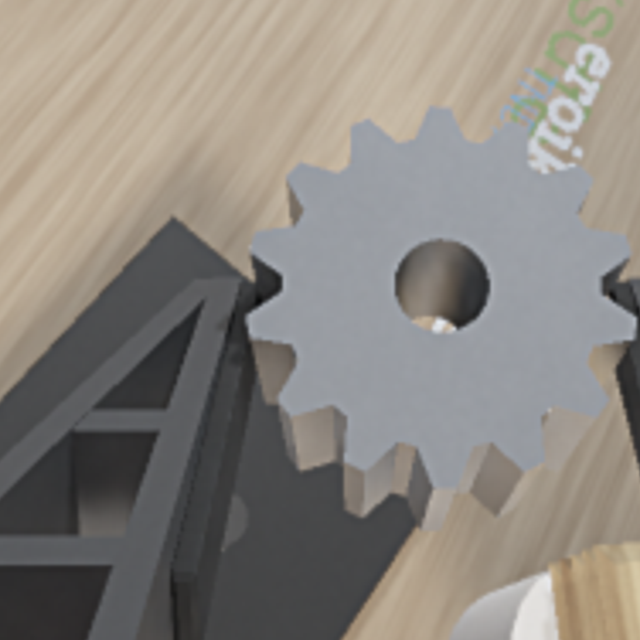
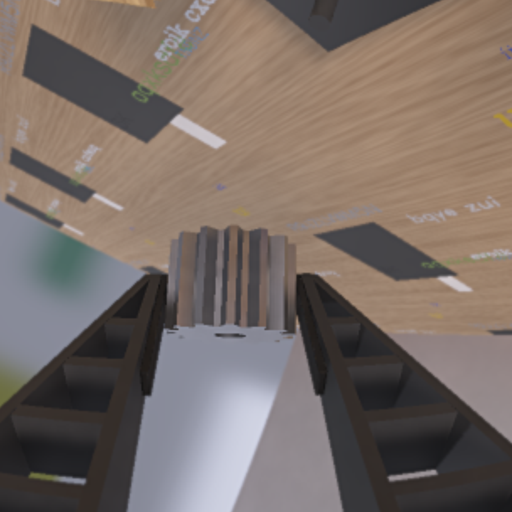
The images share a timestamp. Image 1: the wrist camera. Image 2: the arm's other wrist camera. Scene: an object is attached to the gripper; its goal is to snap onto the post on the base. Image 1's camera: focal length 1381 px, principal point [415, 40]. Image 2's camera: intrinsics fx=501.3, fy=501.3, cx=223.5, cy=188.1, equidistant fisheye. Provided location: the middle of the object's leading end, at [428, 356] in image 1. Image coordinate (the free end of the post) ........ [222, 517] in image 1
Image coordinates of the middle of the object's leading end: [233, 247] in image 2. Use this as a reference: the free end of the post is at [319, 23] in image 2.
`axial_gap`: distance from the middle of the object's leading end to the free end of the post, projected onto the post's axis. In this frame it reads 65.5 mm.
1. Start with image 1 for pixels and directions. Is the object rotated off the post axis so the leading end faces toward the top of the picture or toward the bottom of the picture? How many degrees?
Up, 3 degrees
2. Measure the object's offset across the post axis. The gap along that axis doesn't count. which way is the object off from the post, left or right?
right
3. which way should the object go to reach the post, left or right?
left
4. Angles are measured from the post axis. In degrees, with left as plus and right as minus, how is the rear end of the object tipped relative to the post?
+18°
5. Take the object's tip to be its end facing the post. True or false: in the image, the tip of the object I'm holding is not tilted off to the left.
True
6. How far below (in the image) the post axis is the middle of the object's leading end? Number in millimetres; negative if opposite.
0.0
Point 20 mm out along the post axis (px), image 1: [265, 480]
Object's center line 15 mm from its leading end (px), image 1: [439, 300]
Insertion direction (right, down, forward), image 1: [-0.34, 0.47, 0.81]
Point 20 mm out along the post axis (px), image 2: [299, 79]
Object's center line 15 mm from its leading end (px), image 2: [230, 318]
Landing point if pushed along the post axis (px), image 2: [315, 21]
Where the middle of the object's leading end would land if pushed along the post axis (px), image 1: [231, 518]
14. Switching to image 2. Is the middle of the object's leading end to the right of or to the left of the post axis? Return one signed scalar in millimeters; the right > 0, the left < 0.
-1.2
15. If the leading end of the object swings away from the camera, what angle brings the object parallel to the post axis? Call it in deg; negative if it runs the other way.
-4
